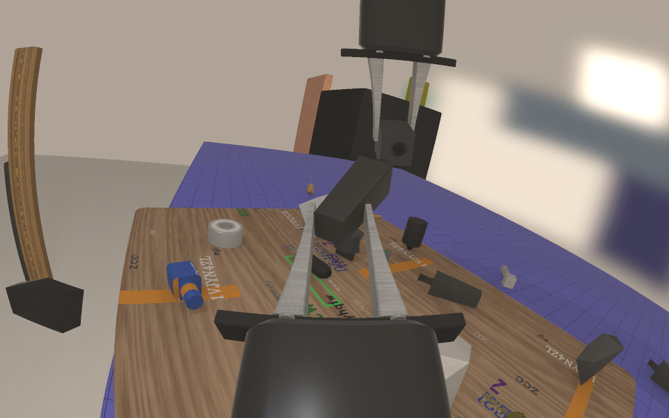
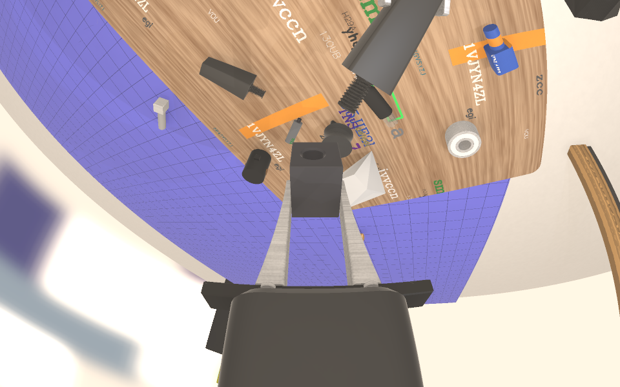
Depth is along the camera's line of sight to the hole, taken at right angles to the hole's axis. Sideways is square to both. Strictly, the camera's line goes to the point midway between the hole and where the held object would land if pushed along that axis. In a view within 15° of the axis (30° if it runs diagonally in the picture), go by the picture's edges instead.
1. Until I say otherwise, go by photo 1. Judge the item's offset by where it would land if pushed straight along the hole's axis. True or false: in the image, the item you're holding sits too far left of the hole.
True
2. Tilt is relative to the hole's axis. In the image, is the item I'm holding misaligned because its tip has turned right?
Yes
